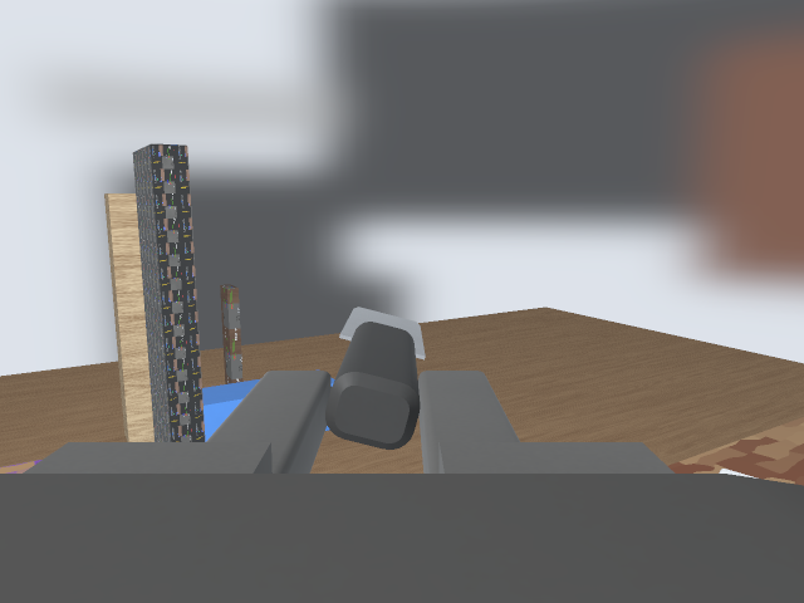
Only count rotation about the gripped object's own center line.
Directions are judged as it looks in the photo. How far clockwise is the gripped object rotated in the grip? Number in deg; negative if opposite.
15

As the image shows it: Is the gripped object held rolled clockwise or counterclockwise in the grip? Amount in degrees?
Clockwise, 15°

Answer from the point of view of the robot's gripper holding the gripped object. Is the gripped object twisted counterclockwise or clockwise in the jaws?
Clockwise
